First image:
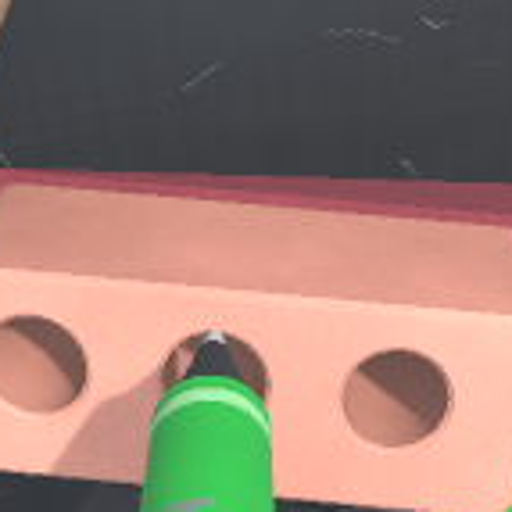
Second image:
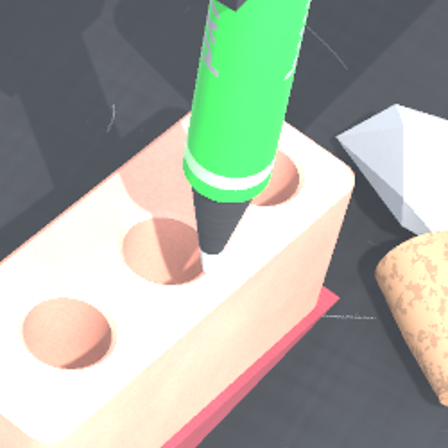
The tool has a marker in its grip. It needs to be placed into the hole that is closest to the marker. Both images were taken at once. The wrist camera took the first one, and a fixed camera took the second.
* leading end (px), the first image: (214, 333)
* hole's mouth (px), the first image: (213, 386)
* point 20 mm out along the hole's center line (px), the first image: (200, 440)
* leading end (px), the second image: (207, 269)
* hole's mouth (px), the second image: (166, 247)
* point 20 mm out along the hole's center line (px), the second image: (180, 185)
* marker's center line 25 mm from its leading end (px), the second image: (221, 197)
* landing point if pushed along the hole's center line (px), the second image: (205, 275)
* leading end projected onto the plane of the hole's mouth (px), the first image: (215, 328)
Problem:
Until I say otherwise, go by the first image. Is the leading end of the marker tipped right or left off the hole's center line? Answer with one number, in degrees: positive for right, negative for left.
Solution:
-5
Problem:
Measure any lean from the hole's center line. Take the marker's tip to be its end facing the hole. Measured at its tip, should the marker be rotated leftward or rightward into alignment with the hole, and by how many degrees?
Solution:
Rightward, 5°
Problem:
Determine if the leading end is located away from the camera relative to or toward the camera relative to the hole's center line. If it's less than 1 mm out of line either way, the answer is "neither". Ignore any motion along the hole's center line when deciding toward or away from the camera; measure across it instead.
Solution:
toward
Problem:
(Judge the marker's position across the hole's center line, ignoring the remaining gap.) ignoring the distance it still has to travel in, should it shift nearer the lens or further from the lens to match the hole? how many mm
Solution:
further from the lens, 11 mm
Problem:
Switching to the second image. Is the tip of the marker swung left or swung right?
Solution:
It's swung right.
